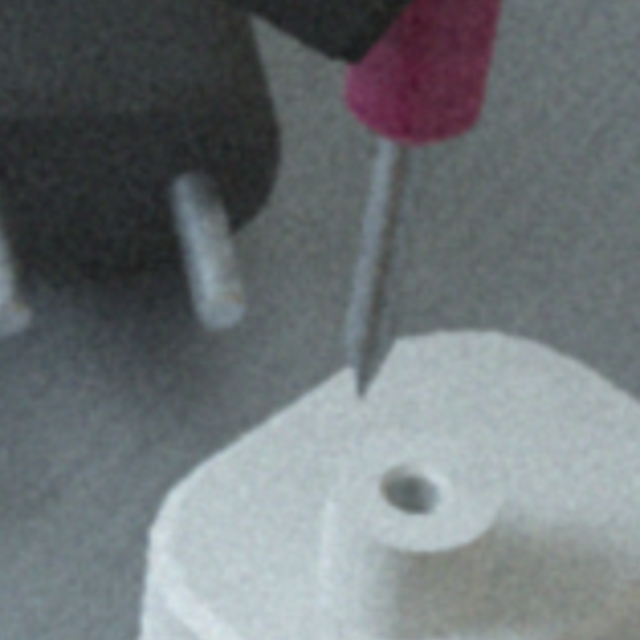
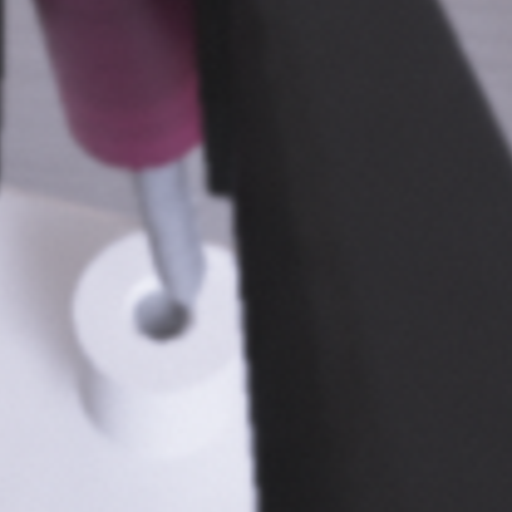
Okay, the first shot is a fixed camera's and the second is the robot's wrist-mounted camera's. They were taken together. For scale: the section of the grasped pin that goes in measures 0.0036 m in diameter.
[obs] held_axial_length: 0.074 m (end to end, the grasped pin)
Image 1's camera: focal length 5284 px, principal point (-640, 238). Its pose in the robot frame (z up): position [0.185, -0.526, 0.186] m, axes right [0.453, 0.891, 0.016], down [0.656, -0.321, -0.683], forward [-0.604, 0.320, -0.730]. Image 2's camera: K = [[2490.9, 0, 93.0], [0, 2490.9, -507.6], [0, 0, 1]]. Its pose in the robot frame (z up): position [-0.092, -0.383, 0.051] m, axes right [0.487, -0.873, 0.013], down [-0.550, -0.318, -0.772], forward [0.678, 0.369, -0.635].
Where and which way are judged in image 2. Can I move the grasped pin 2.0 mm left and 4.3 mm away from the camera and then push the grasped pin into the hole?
No. Tilt the grasped pin's back end 7° right, pivoting on its tip. Then make that move, and slide it straight in.
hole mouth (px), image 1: (415, 489)
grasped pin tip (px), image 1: (360, 396)
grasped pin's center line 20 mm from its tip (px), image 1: (399, 173)
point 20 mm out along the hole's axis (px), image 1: (443, 293)
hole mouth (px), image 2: (161, 310)
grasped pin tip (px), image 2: (190, 307)
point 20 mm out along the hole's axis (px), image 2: (163, 161)
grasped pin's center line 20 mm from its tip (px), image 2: (154, 154)
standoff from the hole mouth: 8.8 mm
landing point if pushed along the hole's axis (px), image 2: (188, 369)
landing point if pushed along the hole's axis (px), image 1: (349, 481)
